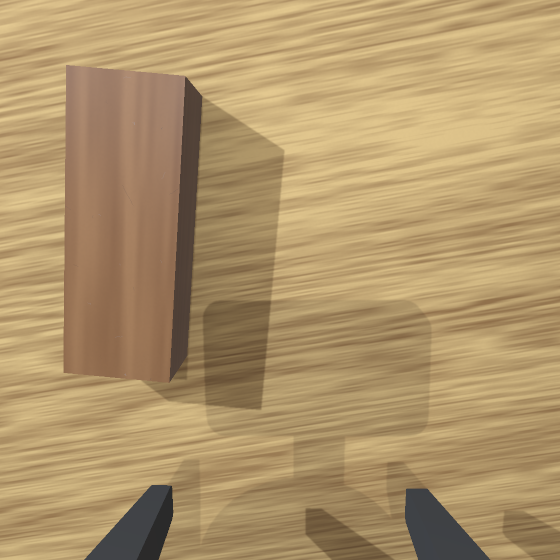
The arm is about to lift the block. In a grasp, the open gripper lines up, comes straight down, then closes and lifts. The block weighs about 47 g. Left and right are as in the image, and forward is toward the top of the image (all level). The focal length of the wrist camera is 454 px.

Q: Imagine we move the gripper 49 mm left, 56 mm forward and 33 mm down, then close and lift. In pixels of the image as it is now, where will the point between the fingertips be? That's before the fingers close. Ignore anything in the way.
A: [145, 290]

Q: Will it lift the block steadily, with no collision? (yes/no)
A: yes
